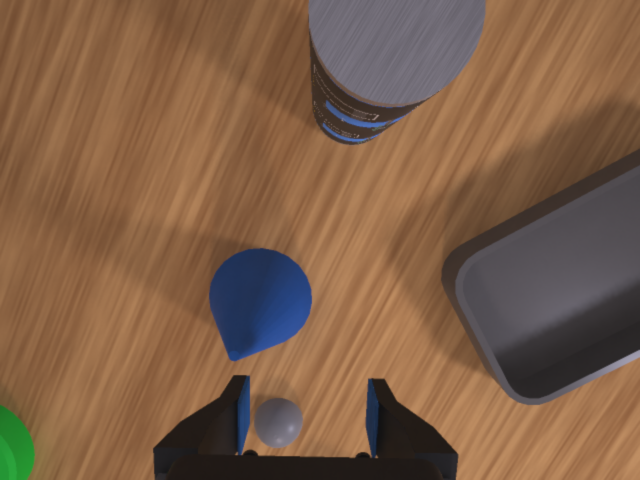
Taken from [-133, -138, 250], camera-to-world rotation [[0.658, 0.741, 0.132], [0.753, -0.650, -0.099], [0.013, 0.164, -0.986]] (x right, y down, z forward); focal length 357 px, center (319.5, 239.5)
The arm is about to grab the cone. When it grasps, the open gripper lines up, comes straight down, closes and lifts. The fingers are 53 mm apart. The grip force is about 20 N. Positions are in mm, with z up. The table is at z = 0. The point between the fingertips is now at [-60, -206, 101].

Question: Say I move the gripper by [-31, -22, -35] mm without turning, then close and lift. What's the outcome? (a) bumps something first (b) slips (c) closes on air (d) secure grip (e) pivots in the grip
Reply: d
